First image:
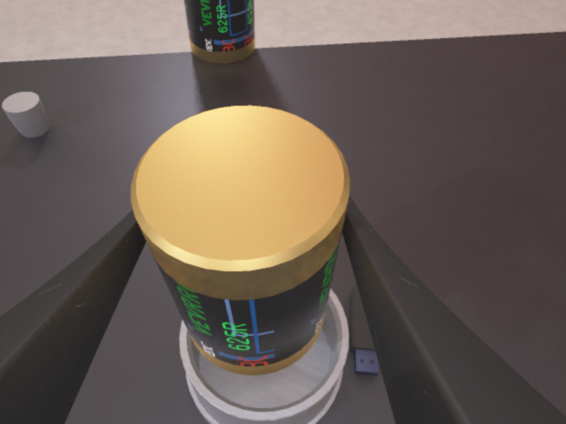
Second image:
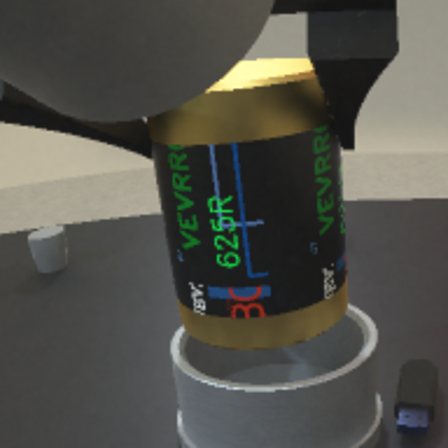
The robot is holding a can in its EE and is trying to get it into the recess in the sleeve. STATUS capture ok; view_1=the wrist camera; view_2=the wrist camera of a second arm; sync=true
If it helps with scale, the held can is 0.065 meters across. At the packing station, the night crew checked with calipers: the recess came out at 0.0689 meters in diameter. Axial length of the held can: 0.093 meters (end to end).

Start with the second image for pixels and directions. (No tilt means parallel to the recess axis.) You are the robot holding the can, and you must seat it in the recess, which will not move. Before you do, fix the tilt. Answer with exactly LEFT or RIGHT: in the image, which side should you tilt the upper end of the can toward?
RIGHT
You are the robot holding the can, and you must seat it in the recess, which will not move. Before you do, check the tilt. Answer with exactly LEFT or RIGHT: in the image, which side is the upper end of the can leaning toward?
LEFT
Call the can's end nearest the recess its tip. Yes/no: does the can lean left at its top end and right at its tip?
yes
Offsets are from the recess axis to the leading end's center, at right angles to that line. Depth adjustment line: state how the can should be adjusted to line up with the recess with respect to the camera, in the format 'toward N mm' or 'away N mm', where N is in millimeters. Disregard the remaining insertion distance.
toward 9.5 mm
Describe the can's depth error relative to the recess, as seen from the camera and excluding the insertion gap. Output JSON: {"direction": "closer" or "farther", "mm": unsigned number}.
{"direction": "farther", "mm": 9.5}
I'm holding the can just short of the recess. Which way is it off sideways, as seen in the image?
Left.
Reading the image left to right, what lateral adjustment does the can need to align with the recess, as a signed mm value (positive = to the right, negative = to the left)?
+2.7 mm
